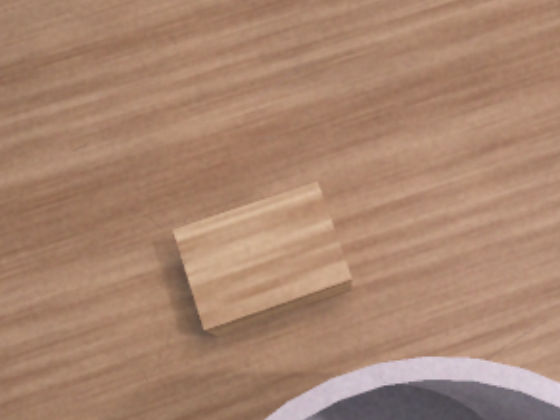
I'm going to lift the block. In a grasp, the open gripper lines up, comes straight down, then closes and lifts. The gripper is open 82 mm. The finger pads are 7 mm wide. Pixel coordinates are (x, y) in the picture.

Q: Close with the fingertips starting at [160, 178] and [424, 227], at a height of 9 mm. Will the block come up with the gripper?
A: No
